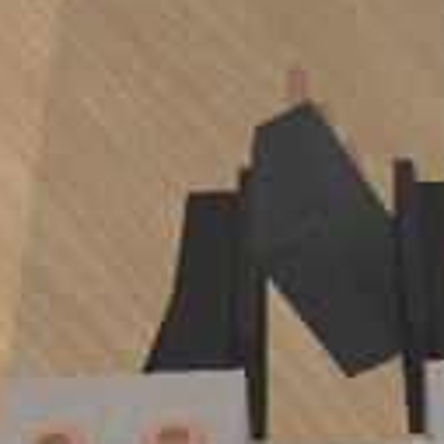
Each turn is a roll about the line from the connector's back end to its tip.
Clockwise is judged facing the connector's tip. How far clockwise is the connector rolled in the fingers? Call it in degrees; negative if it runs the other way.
28
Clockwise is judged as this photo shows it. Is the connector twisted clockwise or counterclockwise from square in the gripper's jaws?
Counterclockwise
